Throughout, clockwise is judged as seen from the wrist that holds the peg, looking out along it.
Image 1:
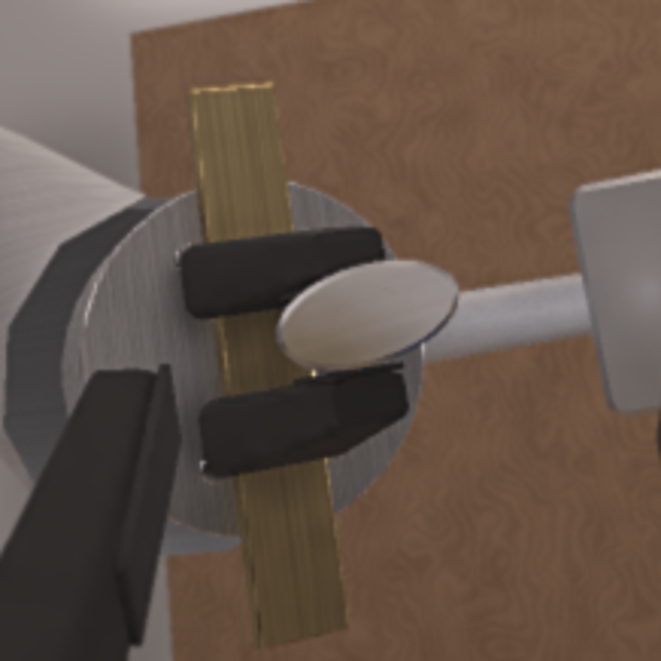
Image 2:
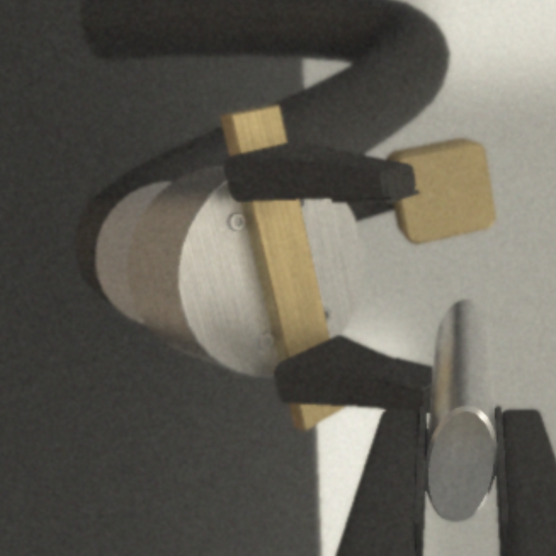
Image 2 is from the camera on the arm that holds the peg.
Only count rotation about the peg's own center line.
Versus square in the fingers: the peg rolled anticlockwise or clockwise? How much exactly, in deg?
7° clockwise
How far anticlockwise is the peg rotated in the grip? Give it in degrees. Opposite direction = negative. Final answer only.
-7
